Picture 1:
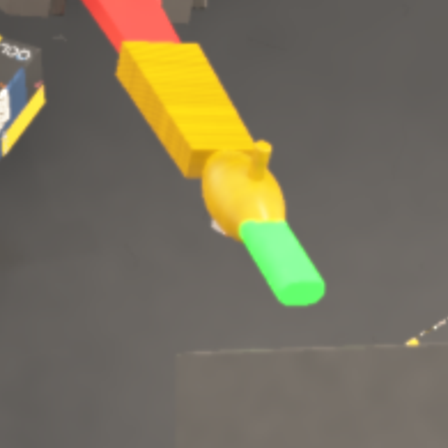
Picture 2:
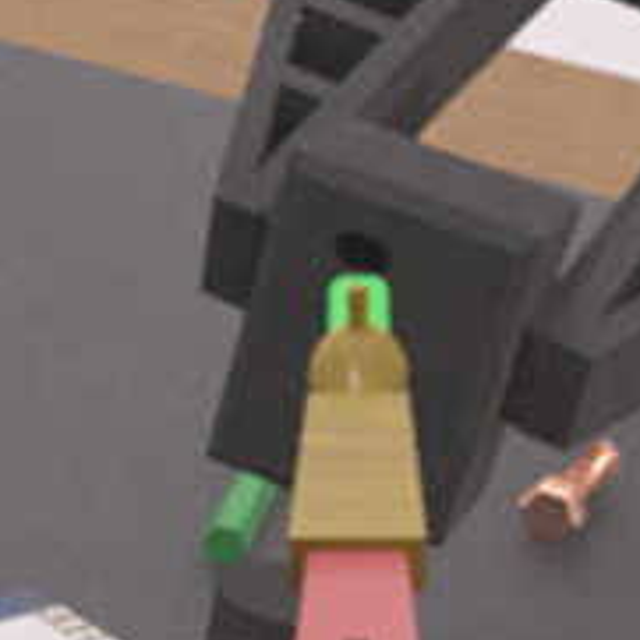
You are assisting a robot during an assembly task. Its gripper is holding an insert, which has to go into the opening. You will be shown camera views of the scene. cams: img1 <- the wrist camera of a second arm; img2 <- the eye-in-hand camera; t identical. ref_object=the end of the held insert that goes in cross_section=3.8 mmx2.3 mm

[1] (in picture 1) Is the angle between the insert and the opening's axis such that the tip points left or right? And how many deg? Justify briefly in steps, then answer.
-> Tip at [302, 293]
30 mm back along its center line: [176, 90]
If it were straight, that would be at [282, 46]
The difference has a component of 109.9 px left
At about 11.19 px/mm, that's 109.9 / 11.19 = 9.8 mm
Its back end leans asin(9.8 / 30) = 19° that way, so its tip points right
So: right, 19°
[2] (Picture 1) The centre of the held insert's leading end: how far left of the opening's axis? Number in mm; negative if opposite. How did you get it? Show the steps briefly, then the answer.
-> Tip at [302, 293], opening at [344, 382]
Gap along the axis ≈ 8.9 mm
Pushed straight in, it lands at [309, 382]
Its miss has a component of 34.9 px left
Scale that way ≈ 13.72 px/mm
Offset = 34.9 / 13.72 = 2.5 mm
So: 2.5
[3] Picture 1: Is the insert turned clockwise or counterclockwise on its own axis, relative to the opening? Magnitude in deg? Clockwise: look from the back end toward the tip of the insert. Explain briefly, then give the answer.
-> Across its tip, its midline runs from [279, 294] to [324, 292]
Matched to the opening, that would run from [279, 299] to [325, 286]
So it's rolled about 16° counterclockwise
So: counterclockwise, 16°
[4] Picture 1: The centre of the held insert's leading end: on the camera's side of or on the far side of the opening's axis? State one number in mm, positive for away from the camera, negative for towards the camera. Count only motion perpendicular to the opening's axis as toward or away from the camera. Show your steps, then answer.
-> Picture 1: tip at [302, 293], opening at [344, 382]
Picture 2: tip at [359, 292], opening at [360, 254]
Let g be the gap along the axis, d the offset away from picture 1's camera, and s the offset to the right in picture 1
s ≈ -2.5 mm
In picture 1 it looks 7.1 mm out along the axis: 0.77 g - 0.63 d - 0.01 s = 7.1
In picture 2 it looks 1.5 mm out along the axis: 0.34 g + 0.8 d + 0.49 s = 1.5
Solving: g = 8.9 mm, d = -0.4 mm
So: -0.4
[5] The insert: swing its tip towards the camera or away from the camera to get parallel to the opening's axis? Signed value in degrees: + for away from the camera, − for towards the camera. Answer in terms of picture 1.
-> 5
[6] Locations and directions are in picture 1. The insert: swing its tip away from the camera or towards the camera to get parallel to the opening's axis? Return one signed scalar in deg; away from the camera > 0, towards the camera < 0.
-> 5
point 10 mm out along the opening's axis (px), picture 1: [334, 282]
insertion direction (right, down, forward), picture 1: [0.07, 0.79, -0.61]
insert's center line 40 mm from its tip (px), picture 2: [357, 608]
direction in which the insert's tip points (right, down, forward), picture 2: [0.01, -0.52, 0.86]
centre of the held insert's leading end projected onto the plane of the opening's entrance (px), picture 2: [394, 265]
